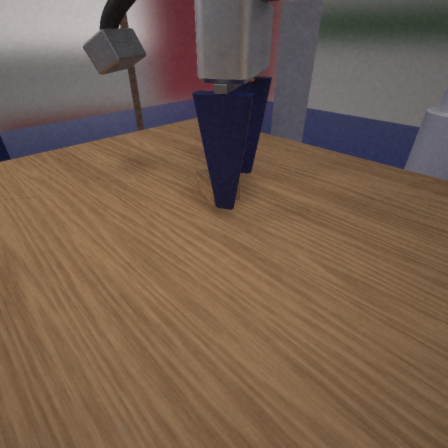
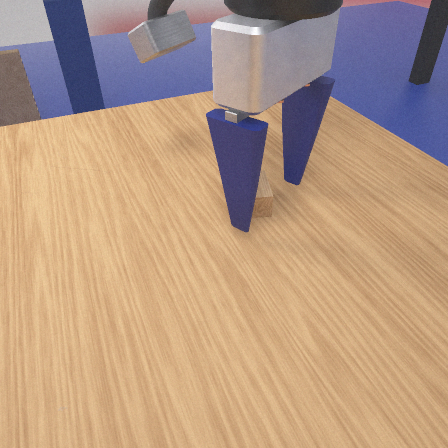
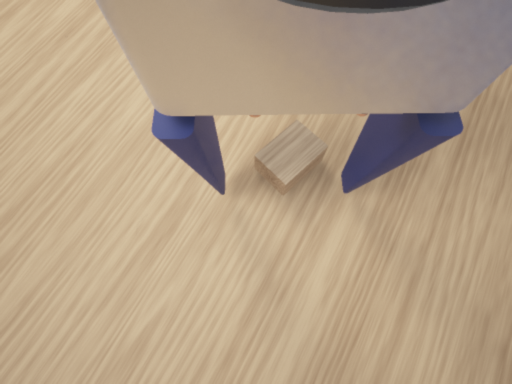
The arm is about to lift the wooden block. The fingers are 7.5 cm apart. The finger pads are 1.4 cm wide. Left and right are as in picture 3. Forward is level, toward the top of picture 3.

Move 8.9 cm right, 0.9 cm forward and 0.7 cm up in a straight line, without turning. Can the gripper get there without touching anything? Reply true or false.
false
